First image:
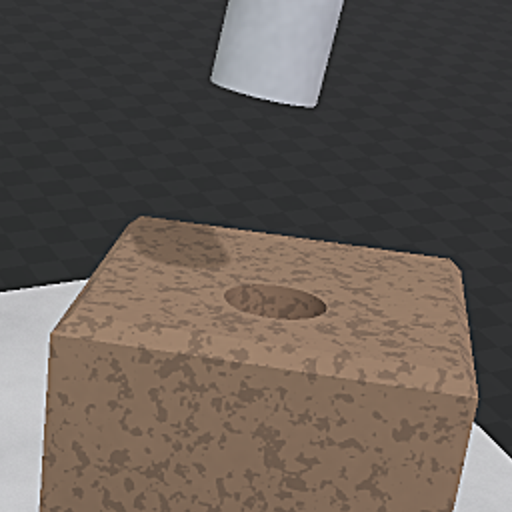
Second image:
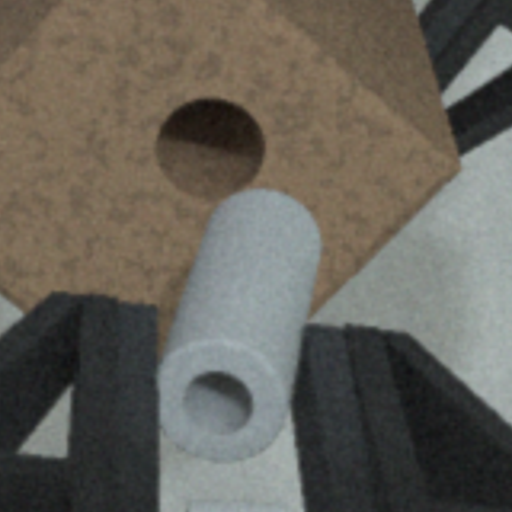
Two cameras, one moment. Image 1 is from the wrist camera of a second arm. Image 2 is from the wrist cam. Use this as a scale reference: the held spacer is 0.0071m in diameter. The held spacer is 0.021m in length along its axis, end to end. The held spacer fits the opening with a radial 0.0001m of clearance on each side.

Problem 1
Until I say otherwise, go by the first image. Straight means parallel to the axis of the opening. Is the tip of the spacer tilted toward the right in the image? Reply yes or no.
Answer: no

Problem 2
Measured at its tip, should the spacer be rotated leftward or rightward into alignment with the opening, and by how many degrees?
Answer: Rightward, 7°

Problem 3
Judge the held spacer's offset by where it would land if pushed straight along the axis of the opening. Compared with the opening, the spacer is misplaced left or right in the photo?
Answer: Left

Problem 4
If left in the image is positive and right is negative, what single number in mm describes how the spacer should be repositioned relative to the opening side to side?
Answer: -2.7 mm

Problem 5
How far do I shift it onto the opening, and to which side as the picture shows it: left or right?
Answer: 2.7 mm to the right

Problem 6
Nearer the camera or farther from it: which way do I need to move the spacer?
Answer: Farther from it.

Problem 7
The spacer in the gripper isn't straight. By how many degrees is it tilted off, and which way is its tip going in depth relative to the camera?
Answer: 4°, tip toward the camera

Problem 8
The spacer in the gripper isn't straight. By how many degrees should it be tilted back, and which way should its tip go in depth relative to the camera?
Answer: 4°, tip away from the camera
